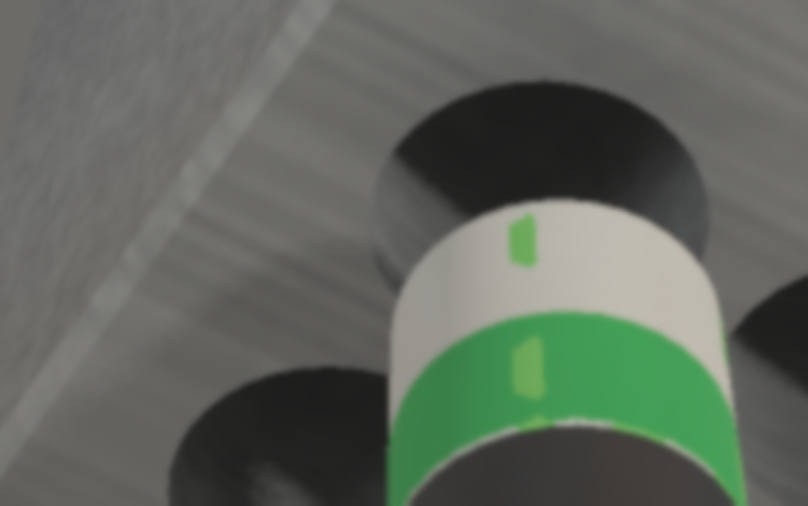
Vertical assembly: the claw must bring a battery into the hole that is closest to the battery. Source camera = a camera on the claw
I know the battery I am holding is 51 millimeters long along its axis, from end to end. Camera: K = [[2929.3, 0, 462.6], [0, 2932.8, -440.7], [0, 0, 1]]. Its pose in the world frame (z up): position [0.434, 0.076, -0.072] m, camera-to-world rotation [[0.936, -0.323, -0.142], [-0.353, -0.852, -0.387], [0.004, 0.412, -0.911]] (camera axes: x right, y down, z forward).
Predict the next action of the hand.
Move the battery 0.5 mm left. Then guide it straight in.
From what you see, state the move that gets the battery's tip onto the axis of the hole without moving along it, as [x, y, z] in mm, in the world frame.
[-0.5, 0.1, 0.0]
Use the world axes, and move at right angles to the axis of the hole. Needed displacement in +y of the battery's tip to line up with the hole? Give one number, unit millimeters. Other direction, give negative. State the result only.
0.1
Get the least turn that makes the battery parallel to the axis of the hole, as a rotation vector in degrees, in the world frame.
[0, 0, 0]
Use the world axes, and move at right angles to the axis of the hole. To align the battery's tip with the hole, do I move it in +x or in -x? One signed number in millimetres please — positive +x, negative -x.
-0.5
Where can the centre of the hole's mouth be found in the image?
x=539, y=223
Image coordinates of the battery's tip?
x=556, y=331
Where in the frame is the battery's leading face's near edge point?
x=550, y=196
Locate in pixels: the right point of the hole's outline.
x=709, y=215
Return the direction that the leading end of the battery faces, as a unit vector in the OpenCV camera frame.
[-0.01, -0.41, 0.91]
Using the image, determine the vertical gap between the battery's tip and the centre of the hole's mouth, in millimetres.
7.8 mm
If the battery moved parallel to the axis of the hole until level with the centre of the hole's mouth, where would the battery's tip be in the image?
x=550, y=220
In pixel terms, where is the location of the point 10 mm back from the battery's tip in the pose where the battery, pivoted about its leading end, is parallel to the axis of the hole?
x=564, y=493
